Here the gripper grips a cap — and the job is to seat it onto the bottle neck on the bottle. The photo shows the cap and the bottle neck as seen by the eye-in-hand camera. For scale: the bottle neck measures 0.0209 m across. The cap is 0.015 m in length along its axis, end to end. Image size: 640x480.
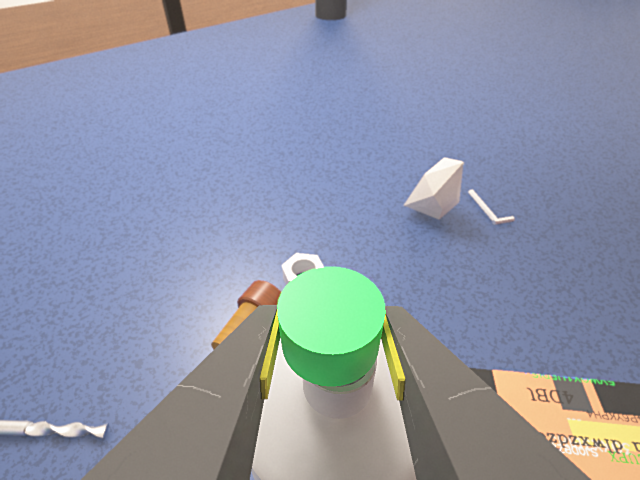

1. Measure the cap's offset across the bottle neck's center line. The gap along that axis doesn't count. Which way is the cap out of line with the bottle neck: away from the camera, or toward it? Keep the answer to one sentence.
It is out of line toward the camera.
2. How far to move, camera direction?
0.9 mm away from the camera.
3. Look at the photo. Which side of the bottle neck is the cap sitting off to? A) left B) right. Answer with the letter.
A
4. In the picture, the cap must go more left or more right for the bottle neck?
More right
